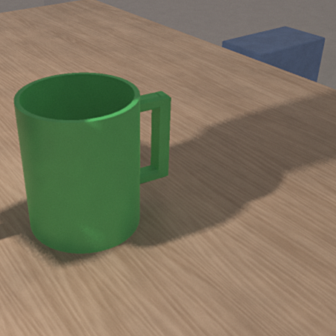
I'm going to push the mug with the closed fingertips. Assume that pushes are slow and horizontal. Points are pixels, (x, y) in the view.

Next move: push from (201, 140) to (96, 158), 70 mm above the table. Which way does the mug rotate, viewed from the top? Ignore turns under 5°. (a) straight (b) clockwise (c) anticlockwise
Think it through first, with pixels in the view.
In the view, it goes mostly left.
The center of mass is at (90, 166). Projected to the push's height, it's at (88, 132).
The push's line passes below the center of mass.
Pushing left, below the center of mass, turns it clockwise.
Answer: b
